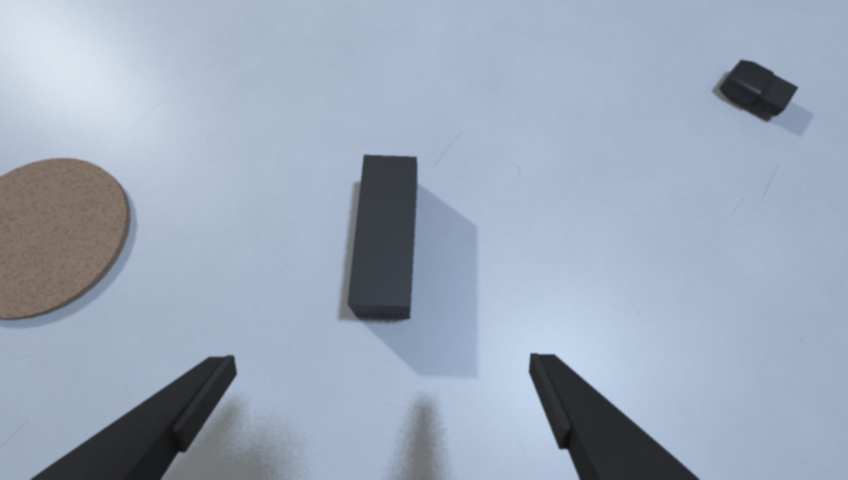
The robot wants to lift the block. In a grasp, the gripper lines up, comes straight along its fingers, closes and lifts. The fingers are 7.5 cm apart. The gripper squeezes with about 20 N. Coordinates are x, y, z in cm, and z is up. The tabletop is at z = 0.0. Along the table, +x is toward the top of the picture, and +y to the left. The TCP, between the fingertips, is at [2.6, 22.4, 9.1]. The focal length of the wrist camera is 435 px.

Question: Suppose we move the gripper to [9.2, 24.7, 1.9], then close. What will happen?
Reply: It's held firmly, and lifts cleanly.

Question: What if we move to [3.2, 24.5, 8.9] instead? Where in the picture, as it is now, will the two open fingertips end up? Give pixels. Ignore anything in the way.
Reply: [163, 341] and [445, 339]

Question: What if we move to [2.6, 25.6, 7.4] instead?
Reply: [150, 370] and [406, 368]

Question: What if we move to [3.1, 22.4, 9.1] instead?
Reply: [239, 345] and [527, 343]

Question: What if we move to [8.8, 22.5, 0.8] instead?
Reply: [321, 250] and [476, 249]

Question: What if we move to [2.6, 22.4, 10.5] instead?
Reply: [211, 360] and [543, 358]

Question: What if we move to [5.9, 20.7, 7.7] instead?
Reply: [325, 260] and [562, 259]

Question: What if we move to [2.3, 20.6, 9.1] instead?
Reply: [305, 378] and [600, 376]

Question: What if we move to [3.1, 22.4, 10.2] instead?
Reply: [220, 337] and [538, 335]
